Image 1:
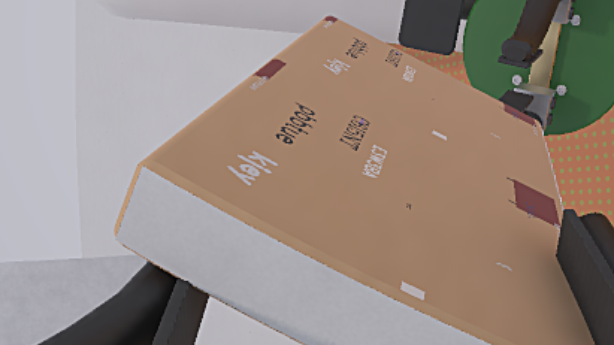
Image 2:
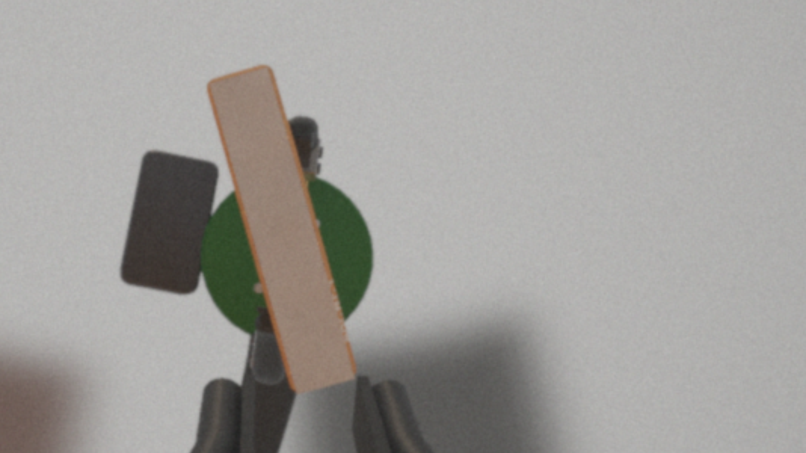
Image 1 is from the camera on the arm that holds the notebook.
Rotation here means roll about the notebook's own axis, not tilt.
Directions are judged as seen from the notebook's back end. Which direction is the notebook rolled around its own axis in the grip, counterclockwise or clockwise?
clockwise
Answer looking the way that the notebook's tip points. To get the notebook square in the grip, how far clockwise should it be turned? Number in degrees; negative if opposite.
-24
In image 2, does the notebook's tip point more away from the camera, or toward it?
toward
